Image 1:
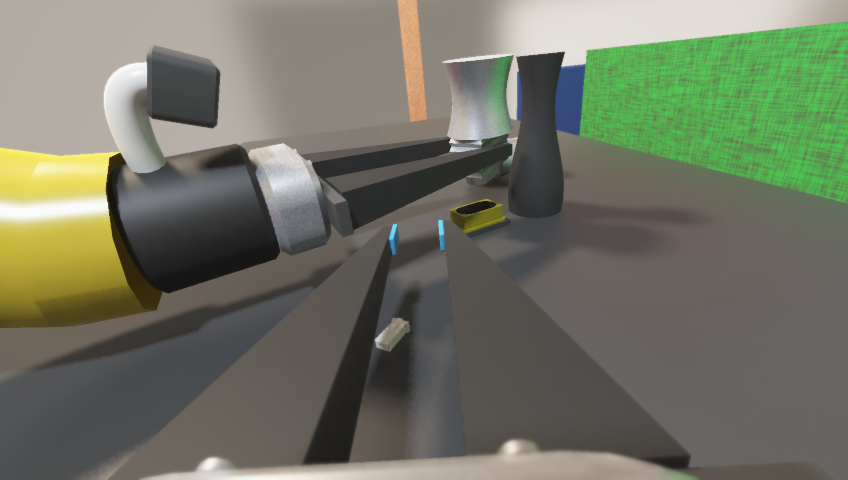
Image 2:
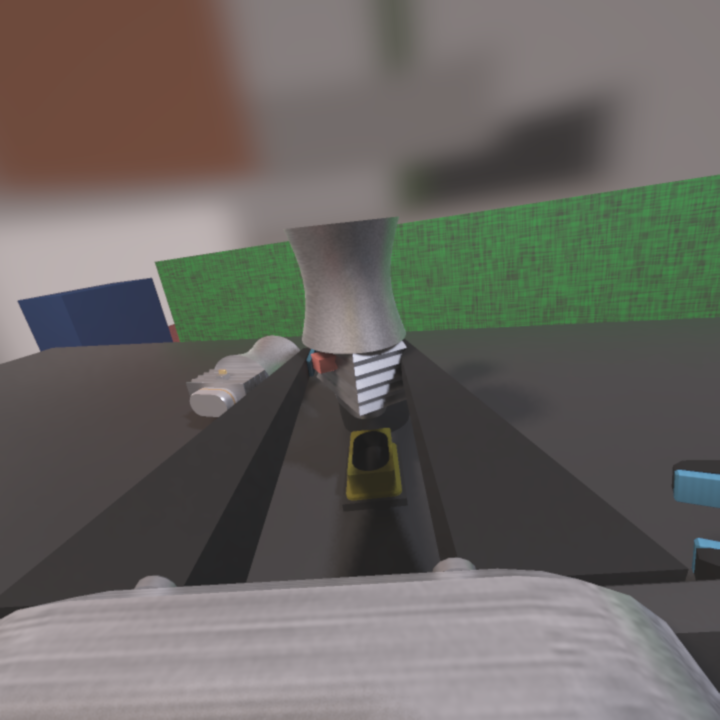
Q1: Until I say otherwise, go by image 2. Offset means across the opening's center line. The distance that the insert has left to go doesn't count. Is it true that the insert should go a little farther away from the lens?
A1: No

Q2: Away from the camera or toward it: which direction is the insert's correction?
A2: Toward the camera.

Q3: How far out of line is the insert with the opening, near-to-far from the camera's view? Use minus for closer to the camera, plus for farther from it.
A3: +7 mm

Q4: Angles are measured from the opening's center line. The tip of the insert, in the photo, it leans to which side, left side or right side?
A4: left

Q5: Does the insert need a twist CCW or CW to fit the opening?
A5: It needs a 28.3° twist CW.

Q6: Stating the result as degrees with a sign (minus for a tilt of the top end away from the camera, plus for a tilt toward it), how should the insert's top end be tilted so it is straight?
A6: -1.8°

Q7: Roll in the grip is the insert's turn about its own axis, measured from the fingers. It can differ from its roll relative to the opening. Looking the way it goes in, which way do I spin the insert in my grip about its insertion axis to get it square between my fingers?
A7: Clockwise

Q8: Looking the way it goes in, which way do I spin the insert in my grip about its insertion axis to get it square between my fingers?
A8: Clockwise

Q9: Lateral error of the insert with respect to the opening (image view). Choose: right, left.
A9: Left

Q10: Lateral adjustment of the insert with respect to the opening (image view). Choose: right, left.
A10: Right

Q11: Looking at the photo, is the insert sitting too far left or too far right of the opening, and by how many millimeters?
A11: Too far left, 1 mm
